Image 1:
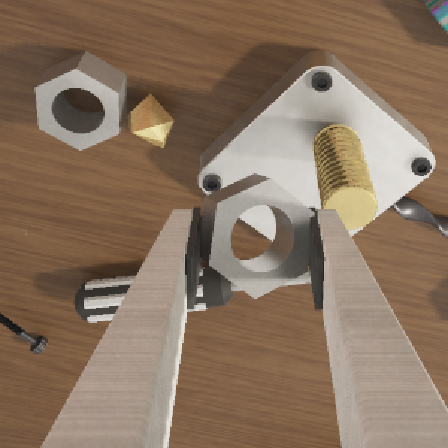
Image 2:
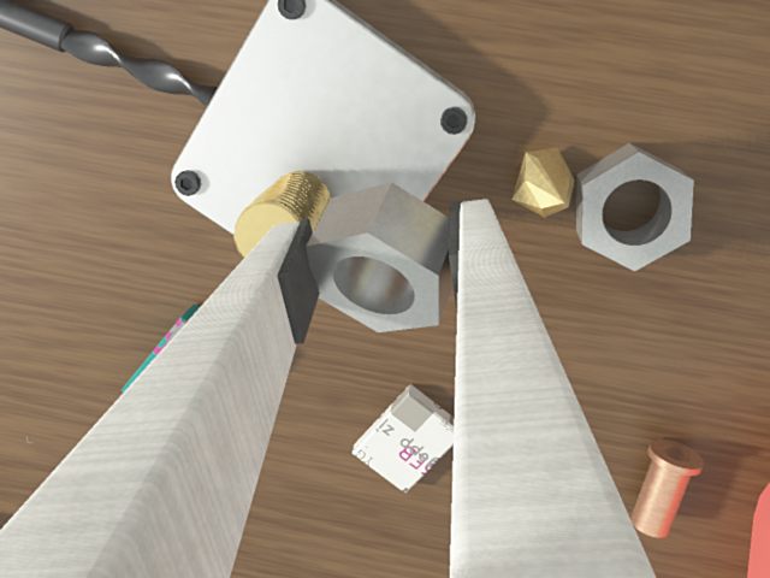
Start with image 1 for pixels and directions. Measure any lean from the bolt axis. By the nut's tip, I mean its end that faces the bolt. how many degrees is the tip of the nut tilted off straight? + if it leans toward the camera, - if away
-27°
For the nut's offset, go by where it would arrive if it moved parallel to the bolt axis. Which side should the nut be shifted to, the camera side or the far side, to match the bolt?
The far side, 3.6 mm.
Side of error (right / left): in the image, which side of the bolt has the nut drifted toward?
Left
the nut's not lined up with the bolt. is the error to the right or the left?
to the left
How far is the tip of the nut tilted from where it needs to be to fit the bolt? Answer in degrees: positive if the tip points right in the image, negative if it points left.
-21°
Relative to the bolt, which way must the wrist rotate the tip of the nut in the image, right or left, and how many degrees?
Right, 21 degrees
